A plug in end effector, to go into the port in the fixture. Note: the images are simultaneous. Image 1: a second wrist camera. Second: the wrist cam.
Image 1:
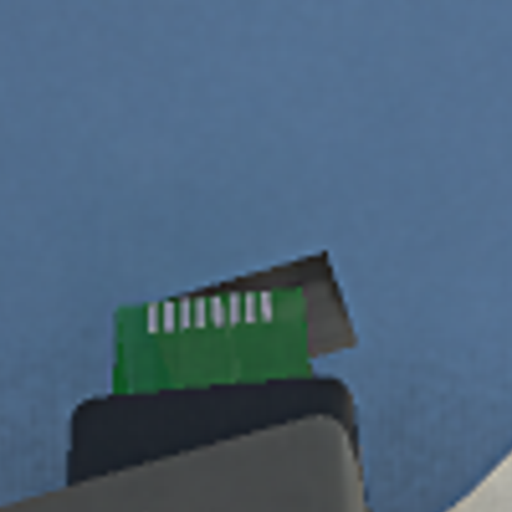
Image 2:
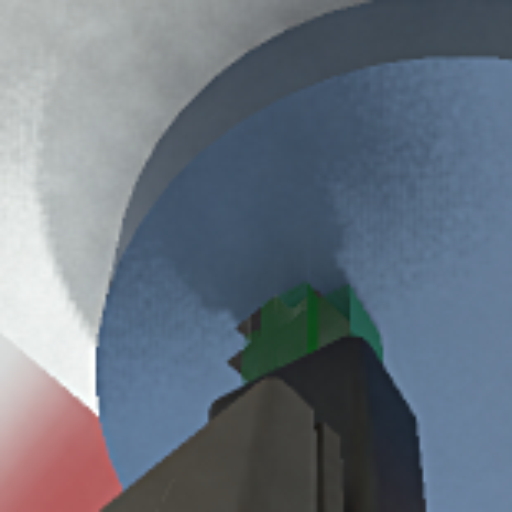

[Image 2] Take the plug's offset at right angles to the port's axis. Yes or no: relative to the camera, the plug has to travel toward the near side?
No

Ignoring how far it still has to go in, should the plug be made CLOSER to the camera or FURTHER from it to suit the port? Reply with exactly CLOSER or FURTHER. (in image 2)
FURTHER

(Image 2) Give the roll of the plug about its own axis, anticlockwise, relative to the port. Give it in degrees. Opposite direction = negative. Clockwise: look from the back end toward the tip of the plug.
-13

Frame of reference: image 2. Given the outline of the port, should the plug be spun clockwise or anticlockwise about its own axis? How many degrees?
anticlockwise, 13°

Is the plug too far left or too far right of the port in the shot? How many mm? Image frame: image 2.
Right, 1.8 mm

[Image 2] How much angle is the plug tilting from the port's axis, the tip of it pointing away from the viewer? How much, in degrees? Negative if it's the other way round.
1
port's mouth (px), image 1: (251, 325)
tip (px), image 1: (214, 340)
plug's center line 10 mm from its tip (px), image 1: (217, 423)
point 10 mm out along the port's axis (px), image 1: (255, 406)
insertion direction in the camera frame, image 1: [0.01, -0.61, 0.79]
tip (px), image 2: (312, 334)
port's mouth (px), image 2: (295, 349)
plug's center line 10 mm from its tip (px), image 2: (313, 386)
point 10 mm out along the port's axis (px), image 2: (295, 402)
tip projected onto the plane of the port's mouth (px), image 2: (312, 333)
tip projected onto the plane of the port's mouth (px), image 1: (214, 338)
